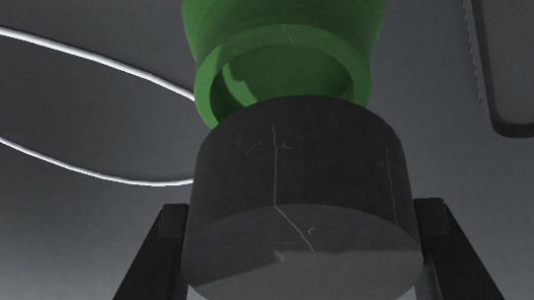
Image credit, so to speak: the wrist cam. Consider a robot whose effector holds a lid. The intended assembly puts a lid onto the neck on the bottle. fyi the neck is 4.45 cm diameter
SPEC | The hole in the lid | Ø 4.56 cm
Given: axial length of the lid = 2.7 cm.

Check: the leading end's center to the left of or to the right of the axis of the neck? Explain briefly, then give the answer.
Leading end at (296, 178), neck at (280, 103)
Gap along the axis ≈ 20.4 mm
Pushed straight on, it lands at (296, 111)
Its miss has a component of 15.8 px to the right
Scale that way ≈ 3.91 px/mm
Offset = 15.8 / 3.91 = 4.0 mm
=> right
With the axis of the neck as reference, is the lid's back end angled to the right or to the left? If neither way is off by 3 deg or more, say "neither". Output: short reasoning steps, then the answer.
Leading end at (296, 178)
20 mm back along its center line: (297, 248)
If it were straight, that would be at (297, 254)
The difference has a component of 0.2 px to the left
At about 4.55 px/mm, that's 0.2 / 4.55 = 0.0 mm
Its back end leans asin(0.0 / 20) = 0° that way
=> neither
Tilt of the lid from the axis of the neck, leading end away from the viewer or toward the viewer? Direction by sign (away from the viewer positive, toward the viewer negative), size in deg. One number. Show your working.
Leading end at (296, 178)
20 mm back along its center line: (297, 248)
If it were straight, that would be at (297, 254)
The difference has a component of 5.3 px toward the viewer
At about 1.76 px/mm, that's 5.3 / 1.76 = 3.0 mm
Its back end leans asin(3.0 / 20) = 9° that way, so its leading end points away from the viewer
=> 9
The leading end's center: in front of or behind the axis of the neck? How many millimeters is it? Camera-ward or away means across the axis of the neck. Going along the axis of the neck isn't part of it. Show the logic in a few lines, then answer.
Leading end at (296, 178), neck at (280, 103)
Gap along the axis ≈ 20.4 mm
Pushed straight on, it lands at (296, 111)
Its miss has a component of 8.9 px away from the viewer
Scale that way ≈ 2.71 px/mm
Offset = 8.9 / 2.71 = 3.3 mm
=> behind, 3.3 mm
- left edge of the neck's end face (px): (198, 106)
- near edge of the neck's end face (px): (279, 31)
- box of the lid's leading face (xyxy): [195, 94, 404, 234]
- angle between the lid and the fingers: 1 deg
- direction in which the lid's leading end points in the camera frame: [0.07, -0.86, 0.51]
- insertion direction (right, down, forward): [0.05, -0.92, 0.38]
